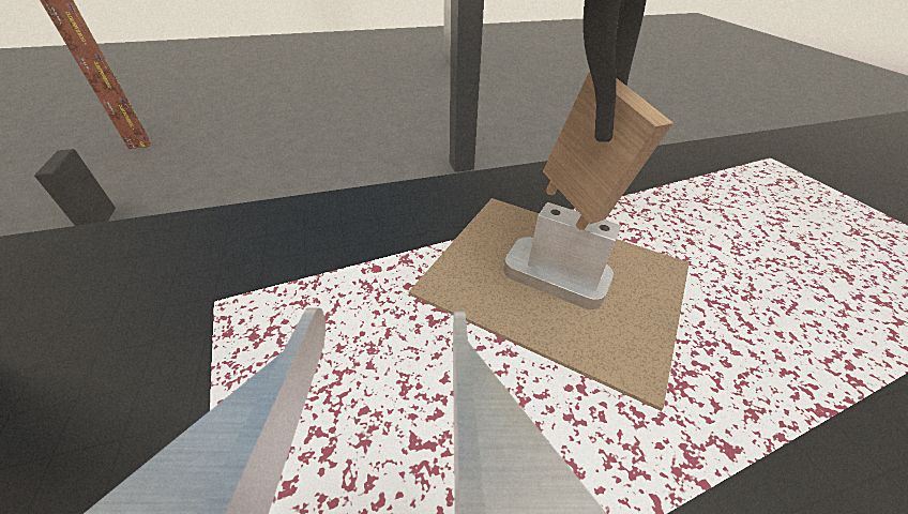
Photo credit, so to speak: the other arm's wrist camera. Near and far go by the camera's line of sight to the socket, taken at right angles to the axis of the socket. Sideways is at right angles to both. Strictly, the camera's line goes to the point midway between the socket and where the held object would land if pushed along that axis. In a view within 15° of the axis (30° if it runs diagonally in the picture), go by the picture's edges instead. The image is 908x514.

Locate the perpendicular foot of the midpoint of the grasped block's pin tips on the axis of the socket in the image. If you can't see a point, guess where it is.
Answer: (581, 212)

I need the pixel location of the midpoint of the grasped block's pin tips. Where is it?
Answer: (564, 209)

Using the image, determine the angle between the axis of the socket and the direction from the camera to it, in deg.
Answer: 55 degrees

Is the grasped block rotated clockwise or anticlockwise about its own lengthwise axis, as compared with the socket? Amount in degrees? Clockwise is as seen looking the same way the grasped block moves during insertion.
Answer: Clockwise, 31 degrees

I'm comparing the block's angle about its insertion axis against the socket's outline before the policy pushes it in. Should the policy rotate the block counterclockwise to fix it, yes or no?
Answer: Yes.

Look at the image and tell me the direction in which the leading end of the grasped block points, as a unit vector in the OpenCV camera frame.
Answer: [-0.19, 0.61, 0.77]

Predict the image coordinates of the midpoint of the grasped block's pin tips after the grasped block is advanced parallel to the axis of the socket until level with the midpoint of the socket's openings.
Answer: (562, 216)

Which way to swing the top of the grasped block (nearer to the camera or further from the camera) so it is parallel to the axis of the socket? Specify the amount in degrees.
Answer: Further, 4 degrees

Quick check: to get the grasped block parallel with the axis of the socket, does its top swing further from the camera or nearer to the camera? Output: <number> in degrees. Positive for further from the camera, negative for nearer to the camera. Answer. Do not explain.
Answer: +4

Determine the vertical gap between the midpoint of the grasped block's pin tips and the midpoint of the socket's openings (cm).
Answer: 0.57 cm

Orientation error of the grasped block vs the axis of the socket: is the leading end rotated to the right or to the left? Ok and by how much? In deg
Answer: Left, 12 degrees

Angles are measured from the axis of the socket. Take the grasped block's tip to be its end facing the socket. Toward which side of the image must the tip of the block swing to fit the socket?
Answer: Right

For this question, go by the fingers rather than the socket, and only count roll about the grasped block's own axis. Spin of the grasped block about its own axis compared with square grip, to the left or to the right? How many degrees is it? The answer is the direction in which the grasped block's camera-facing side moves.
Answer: Left, 31 degrees

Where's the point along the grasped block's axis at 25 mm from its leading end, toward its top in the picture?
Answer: (581, 179)

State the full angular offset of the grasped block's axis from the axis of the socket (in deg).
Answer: 13 degrees
